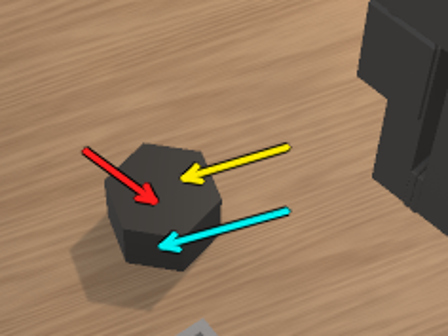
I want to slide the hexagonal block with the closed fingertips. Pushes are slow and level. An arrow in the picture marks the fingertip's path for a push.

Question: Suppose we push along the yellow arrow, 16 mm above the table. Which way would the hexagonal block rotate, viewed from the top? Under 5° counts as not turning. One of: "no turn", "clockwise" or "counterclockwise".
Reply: counterclockwise

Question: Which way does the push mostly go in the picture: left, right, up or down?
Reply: left

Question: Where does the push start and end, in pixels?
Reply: From [286, 147] to [184, 178]
